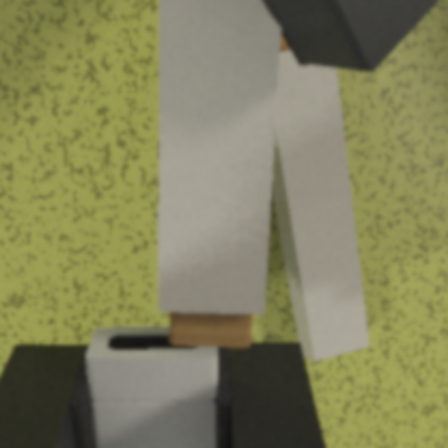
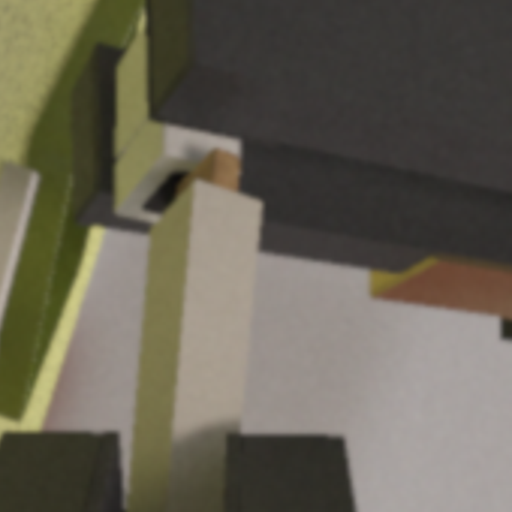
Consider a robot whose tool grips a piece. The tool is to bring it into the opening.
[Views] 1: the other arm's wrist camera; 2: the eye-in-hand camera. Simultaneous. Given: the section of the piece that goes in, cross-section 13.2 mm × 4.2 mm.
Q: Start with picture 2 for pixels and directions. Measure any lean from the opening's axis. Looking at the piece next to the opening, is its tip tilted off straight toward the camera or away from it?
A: Its tip is tilted off away from the camera.
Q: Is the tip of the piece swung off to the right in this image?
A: Yes.
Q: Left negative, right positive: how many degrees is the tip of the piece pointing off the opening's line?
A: 4°
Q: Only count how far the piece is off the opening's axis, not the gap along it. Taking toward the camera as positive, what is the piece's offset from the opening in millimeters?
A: 8 mm
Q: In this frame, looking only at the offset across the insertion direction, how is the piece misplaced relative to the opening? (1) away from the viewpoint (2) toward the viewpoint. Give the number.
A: 2
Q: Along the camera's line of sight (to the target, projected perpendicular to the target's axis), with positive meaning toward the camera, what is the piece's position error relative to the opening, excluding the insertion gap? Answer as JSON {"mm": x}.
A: {"mm": 8}
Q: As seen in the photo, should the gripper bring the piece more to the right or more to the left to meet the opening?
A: It should bring it more to the left.
